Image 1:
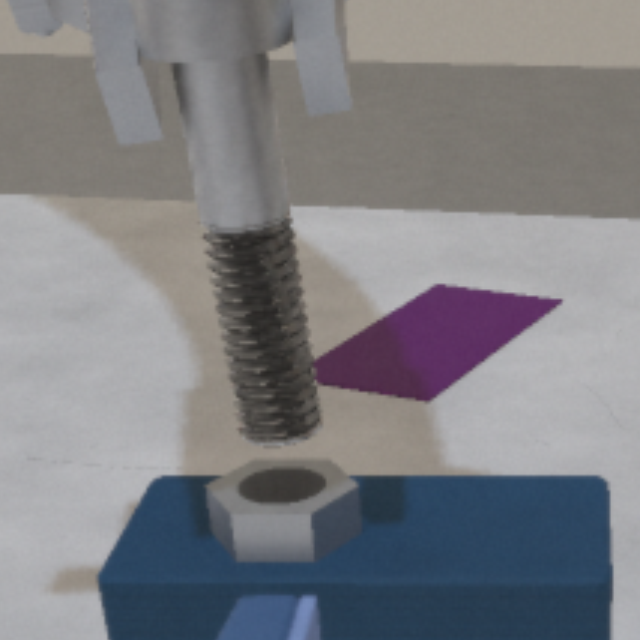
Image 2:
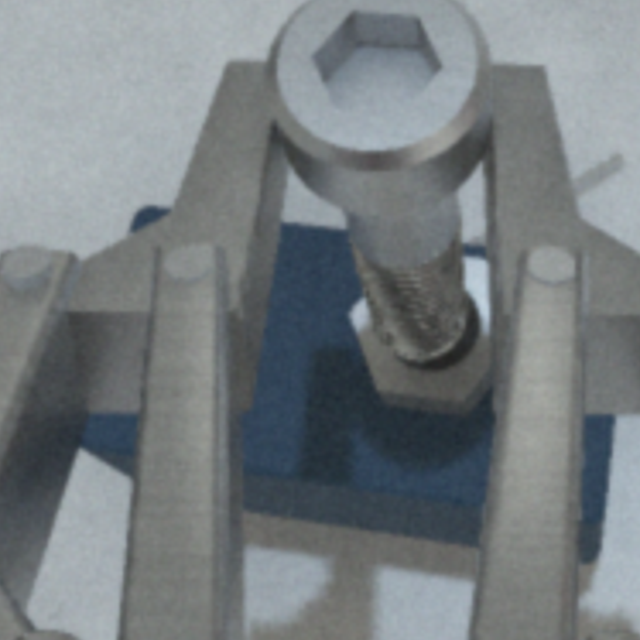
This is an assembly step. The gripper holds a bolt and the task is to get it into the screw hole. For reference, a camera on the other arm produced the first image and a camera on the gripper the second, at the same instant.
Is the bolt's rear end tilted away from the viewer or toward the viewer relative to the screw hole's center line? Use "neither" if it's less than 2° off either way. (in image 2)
neither

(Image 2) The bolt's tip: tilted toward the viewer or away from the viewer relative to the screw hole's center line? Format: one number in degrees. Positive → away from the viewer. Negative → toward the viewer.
-1

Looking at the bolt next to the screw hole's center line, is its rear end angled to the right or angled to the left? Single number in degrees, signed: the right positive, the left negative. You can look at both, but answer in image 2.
+4

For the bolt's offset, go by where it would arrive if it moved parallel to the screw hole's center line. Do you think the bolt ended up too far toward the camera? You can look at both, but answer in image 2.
Yes

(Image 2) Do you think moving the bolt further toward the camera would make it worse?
Yes
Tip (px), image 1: (281, 429)
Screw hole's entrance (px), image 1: (281, 485)
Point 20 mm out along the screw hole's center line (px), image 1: (270, 384)
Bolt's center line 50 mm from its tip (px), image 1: (235, 154)
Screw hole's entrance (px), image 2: (432, 323)
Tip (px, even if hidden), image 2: (419, 314)
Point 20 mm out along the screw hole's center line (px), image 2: (419, 286)
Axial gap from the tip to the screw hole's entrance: 10.5 mm
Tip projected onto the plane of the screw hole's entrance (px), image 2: (426, 333)
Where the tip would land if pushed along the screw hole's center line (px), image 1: (287, 481)

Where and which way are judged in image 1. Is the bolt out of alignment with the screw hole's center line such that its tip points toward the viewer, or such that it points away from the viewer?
Away
